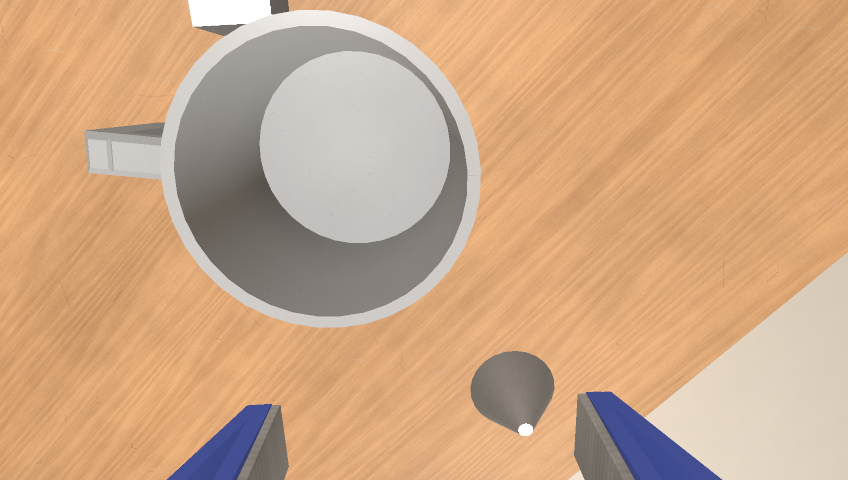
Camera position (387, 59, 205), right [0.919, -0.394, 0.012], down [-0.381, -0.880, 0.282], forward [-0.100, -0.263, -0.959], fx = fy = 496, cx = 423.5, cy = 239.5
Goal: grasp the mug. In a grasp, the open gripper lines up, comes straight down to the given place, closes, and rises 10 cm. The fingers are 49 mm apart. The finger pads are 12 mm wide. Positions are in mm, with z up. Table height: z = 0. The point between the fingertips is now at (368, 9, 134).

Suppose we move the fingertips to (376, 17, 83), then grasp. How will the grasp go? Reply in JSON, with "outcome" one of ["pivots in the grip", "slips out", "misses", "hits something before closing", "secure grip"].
{"outcome": "misses"}
